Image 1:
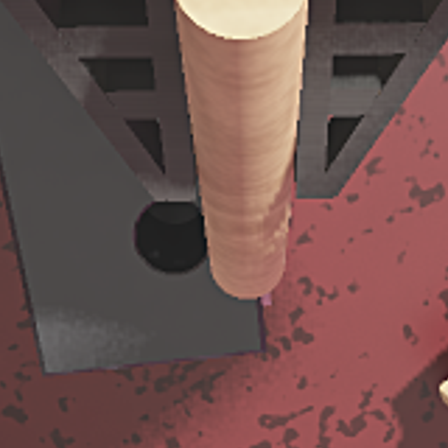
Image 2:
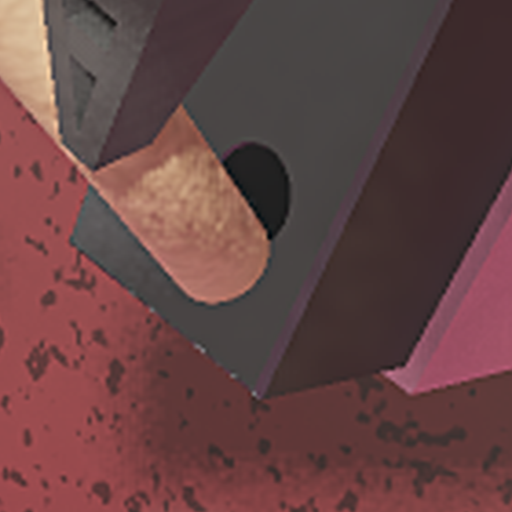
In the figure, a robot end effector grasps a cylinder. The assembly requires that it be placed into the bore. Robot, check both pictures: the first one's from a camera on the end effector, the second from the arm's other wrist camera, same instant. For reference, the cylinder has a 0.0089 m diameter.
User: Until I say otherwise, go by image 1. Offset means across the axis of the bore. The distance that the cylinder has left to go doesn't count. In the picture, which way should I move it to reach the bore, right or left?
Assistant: left
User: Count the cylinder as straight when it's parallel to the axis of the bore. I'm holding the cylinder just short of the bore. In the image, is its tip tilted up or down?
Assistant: Down
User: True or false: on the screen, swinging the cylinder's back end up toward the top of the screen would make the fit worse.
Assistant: True
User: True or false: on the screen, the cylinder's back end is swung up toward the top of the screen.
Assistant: True
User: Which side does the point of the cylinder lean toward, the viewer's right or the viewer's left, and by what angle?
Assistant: The viewer's right, 2°
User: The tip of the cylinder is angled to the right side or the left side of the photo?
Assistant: It is angled to the right side.
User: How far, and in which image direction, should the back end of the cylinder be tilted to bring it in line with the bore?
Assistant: 2° to the right
